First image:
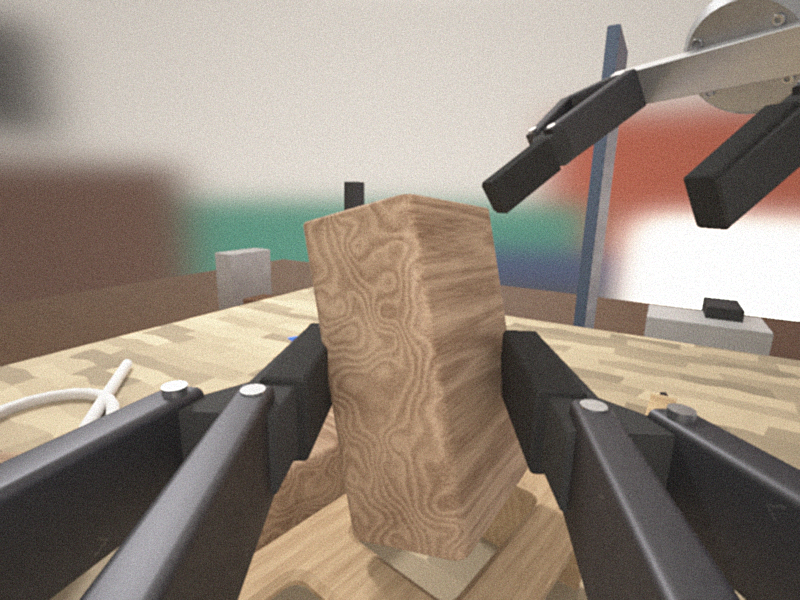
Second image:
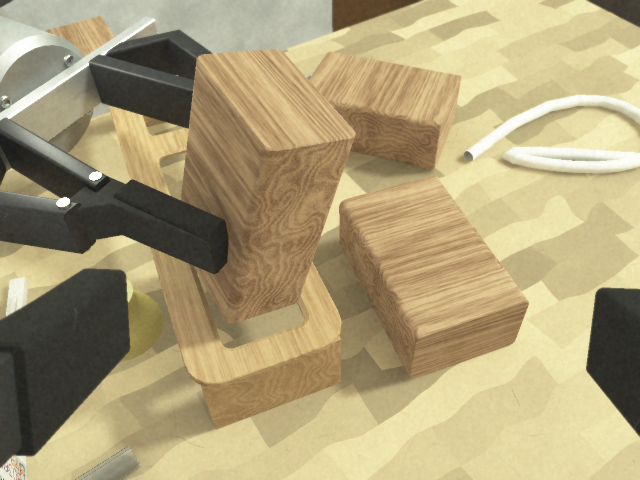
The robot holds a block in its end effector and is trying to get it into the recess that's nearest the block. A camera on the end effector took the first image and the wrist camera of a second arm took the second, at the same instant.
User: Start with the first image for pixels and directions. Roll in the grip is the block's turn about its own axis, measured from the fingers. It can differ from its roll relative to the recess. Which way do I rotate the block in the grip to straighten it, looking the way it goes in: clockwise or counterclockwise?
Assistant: counterclockwise

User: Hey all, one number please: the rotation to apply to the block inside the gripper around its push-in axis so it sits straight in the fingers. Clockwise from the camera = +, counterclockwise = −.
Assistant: -29.1°

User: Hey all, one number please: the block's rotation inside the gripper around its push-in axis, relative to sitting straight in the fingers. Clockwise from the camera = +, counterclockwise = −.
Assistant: 29.1°

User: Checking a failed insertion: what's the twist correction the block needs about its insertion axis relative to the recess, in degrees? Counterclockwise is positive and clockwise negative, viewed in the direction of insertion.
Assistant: -9.2°

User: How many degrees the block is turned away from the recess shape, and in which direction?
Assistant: 9.2° counterclockwise

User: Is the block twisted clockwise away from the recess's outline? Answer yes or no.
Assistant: No

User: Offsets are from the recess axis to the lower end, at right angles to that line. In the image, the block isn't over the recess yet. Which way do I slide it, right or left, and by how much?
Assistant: Right, 1.3 mm

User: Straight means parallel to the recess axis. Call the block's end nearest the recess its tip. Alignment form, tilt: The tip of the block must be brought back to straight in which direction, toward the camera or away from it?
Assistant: The tip must be brought back 10.4° away from the camera.

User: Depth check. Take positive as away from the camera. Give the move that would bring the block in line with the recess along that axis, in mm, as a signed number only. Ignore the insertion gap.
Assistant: +4.8

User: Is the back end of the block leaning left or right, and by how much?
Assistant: Left, 11.6°

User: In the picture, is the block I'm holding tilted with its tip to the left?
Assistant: No
